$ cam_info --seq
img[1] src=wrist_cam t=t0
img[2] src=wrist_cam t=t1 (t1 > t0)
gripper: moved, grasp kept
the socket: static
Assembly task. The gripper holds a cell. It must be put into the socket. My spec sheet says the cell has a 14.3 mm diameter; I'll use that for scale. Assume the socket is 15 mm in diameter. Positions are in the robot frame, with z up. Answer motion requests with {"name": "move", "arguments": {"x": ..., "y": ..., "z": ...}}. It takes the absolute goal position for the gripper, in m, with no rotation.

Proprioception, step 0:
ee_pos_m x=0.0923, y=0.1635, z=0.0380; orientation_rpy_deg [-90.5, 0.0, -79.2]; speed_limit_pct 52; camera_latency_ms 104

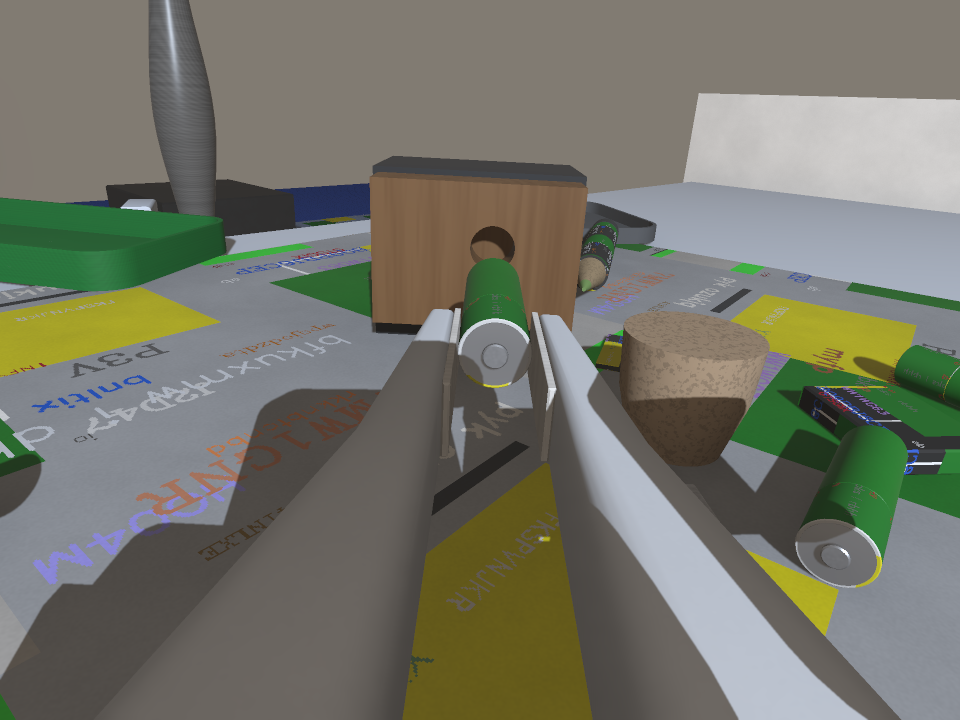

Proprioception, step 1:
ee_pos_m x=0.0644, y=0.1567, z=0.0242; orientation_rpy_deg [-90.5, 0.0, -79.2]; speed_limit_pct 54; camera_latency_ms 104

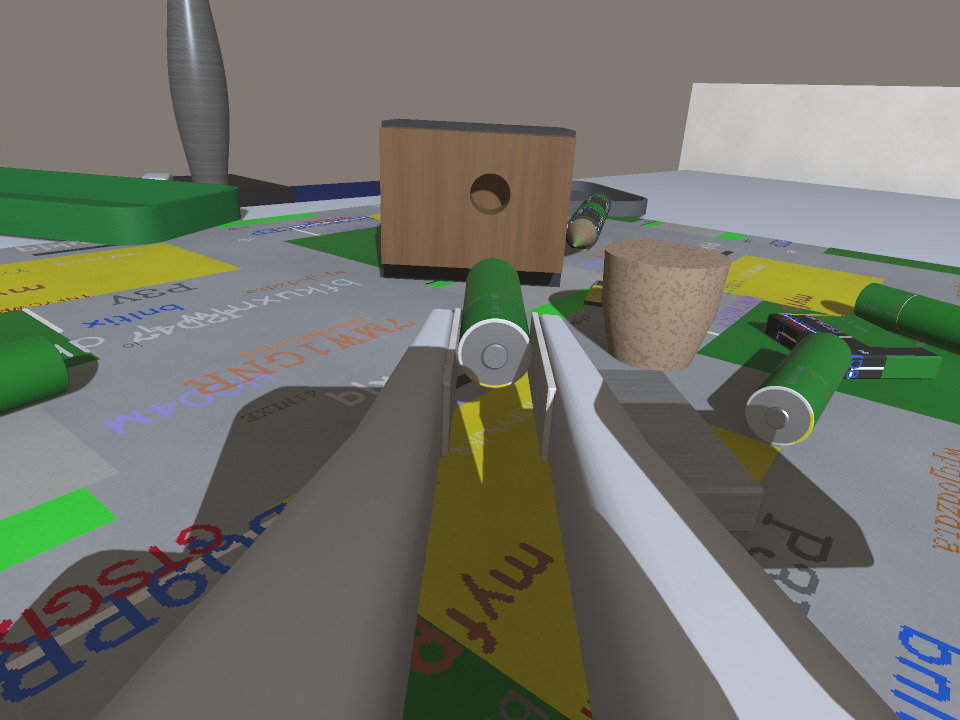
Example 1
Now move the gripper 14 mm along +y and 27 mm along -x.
{"name": "move", "arguments": {"x": 0.0374, "y": 0.1707, "z": 0.0242}}
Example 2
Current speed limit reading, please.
54%
